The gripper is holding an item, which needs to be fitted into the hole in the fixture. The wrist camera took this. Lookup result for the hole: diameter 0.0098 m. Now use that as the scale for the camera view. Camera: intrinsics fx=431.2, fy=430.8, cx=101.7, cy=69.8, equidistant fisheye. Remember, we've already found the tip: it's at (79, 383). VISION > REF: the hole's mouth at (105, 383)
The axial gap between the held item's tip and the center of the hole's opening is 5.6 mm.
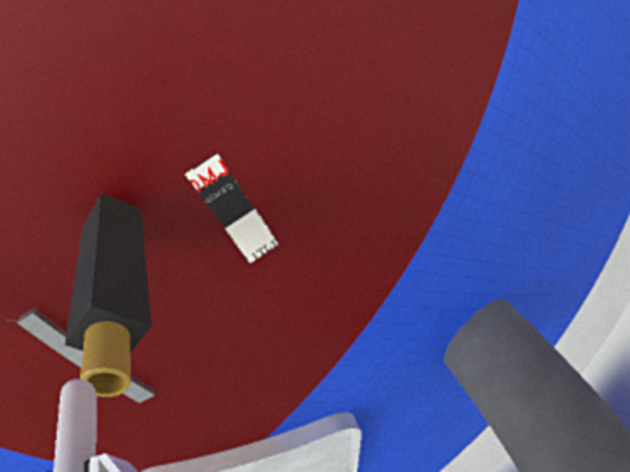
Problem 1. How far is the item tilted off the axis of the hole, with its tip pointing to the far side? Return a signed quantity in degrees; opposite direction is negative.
+2
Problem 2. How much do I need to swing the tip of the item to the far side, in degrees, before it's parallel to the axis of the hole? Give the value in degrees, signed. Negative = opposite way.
-2
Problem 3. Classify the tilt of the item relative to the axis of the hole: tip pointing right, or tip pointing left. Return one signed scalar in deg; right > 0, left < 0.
-2
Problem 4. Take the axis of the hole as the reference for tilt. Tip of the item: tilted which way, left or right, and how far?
2° to the left
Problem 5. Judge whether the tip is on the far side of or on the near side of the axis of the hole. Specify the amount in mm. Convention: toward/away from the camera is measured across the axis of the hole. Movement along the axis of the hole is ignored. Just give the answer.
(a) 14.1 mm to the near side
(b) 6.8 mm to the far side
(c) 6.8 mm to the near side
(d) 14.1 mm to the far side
c
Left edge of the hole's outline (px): (86, 382)
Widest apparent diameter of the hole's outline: 38 px
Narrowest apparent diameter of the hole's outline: 21 px
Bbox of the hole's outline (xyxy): [86, 372, 124, 394]
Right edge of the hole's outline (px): (124, 384)
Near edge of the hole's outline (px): (106, 372)
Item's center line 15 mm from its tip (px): (76, 430)
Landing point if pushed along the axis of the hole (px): (80, 366)
